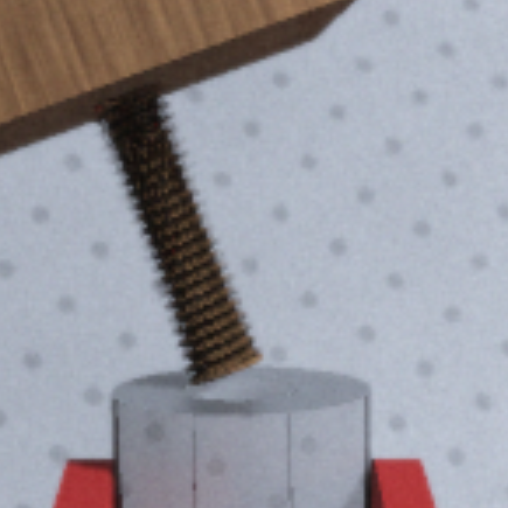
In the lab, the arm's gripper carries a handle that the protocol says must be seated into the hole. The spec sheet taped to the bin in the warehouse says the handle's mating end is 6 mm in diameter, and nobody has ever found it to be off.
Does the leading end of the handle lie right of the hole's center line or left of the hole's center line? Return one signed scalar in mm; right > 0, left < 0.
-1.0
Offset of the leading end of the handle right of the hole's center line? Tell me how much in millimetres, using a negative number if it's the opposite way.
-1.0
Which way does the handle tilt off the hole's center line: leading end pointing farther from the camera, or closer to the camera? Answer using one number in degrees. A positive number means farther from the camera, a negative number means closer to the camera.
-5
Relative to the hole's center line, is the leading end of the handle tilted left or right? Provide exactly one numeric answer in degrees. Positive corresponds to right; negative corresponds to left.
19
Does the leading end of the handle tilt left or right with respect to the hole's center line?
right
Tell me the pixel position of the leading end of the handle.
[227, 372]
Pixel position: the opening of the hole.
[240, 389]
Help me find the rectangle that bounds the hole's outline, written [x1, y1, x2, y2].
[191, 380, 290, 398]
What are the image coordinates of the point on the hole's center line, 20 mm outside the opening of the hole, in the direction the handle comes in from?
[235, 113]
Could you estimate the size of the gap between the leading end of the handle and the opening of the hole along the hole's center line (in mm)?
1.1 mm
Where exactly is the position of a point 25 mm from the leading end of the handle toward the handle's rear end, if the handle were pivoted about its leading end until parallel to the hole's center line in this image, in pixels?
[221, 27]
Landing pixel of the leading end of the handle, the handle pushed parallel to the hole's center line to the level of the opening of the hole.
[227, 386]
